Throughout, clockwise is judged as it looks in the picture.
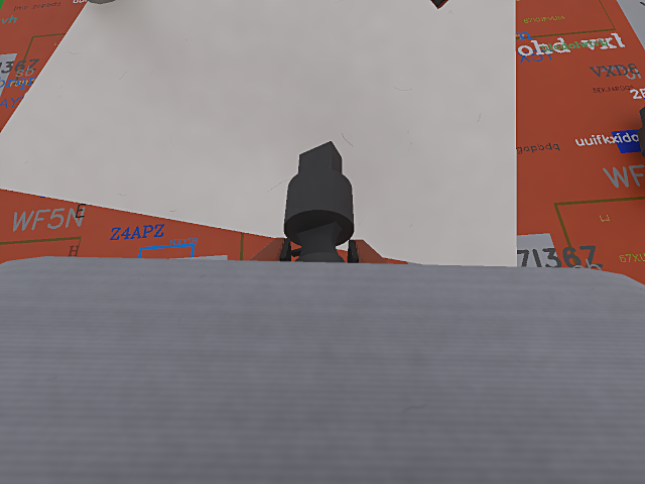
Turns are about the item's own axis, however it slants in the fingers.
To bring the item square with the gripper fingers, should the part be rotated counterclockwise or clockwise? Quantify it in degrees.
clockwise, 30°
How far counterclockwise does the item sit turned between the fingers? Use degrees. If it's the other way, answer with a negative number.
30
